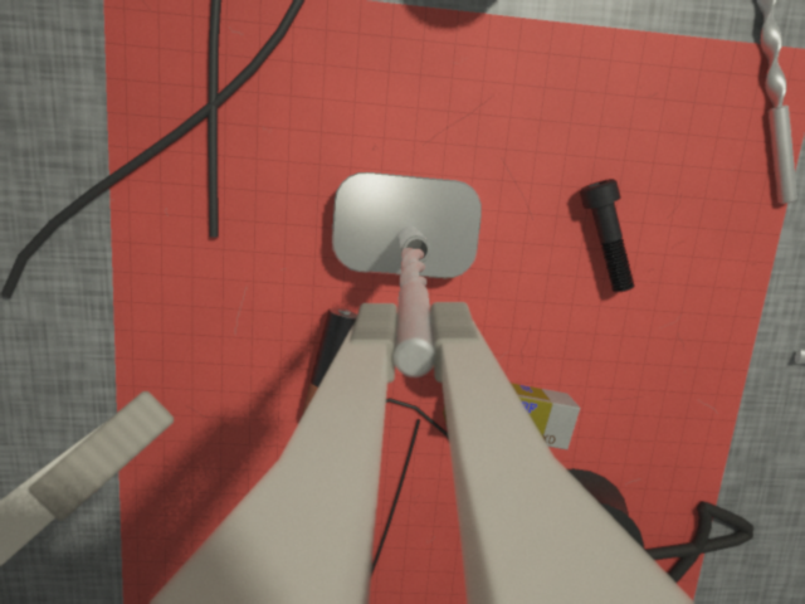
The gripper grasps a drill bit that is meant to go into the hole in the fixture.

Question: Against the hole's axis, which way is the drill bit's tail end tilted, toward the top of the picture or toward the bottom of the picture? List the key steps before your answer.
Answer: Leading end at [412, 253]
50 mm back along its center line: [413, 294]
If it were straight, that would be at [427, 282]
The difference has a component of 12.0 px toward the bottom of the picture
At about 4.0 px/mm, that's 12.0 / 4.0 = 3.0 mm
Its tail end leans asin(3.0 / 50) = 3° that way, so its leading end points toward the top of the picture
Answer: down

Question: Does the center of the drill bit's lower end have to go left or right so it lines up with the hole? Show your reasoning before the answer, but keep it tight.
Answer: Leading end at [412, 253], hole at [416, 250]
Gap along the axis ≈ 8.5 mm
Pushed straight in, it lands at [410, 250]
Its miss has a component of 5.9 px left
Scale that way ≈ 2.86 px/mm
Offset = 5.9 / 2.86 = 2.1 mm
Answer: right

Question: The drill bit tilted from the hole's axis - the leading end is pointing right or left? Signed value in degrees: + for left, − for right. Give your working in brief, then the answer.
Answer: Leading end at [412, 253]
50 mm back along its center line: [413, 294]
If it were straight, that would be at [427, 282]
The difference has a component of 14.1 px left
At about 4.06 px/mm, that's 14.1 / 4.06 = 3.5 mm
Its tail end leans asin(3.5 / 50) = 4° that way, so its leading end points right
Answer: -4

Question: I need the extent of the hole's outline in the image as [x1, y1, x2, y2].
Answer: [406, 239, 427, 260]

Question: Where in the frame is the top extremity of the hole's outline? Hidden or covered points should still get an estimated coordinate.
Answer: [416, 239]

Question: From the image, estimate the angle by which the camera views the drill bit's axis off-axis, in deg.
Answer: 11
